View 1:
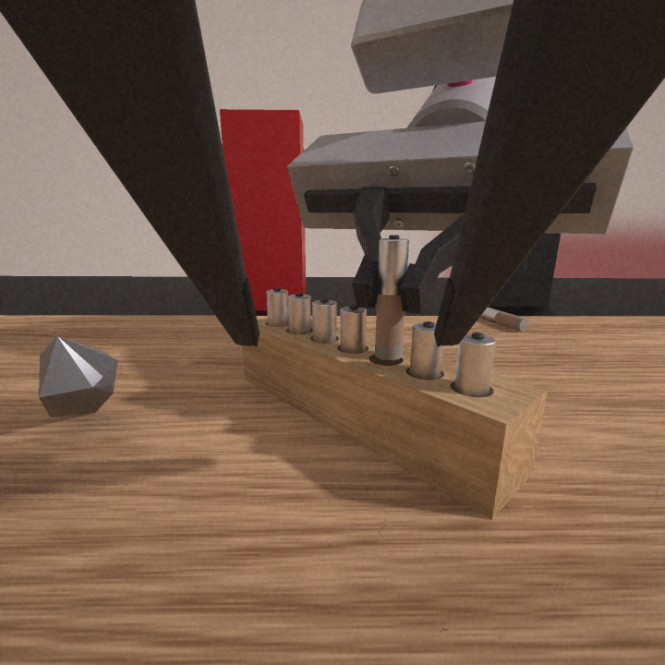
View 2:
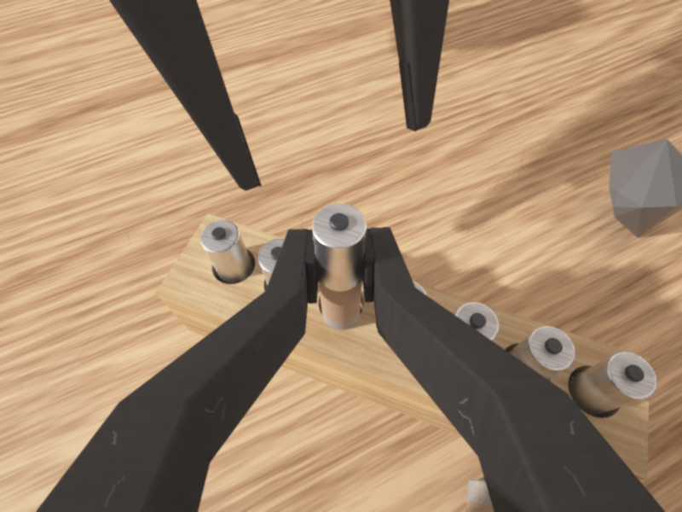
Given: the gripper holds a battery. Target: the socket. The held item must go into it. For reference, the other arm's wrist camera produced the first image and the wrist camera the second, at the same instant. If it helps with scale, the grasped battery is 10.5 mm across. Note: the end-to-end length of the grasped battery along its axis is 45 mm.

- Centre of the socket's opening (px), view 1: (385, 359)
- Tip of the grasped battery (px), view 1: (388, 356)
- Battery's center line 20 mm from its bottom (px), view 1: (390, 305)
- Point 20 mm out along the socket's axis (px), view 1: (388, 307)
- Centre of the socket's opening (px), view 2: (341, 302)
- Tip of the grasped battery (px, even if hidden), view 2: (341, 312)
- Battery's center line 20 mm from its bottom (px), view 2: (340, 280)
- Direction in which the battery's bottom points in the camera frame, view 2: [0.01, 0.50, 0.86]
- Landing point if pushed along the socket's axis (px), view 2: (341, 312)
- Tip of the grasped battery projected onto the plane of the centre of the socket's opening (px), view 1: (388, 356)
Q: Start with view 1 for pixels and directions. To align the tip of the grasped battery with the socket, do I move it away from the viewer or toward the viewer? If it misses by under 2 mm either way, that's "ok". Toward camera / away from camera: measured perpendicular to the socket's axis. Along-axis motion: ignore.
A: Toward
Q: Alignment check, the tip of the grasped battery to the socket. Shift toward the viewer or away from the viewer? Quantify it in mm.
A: 3.0 mm toward
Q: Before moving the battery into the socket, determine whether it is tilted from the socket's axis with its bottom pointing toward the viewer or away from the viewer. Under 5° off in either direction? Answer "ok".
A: ok
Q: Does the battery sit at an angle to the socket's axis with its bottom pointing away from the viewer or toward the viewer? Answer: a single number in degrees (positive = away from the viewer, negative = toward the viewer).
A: 0
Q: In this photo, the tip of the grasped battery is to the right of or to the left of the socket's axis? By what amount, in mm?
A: 0.9 mm right
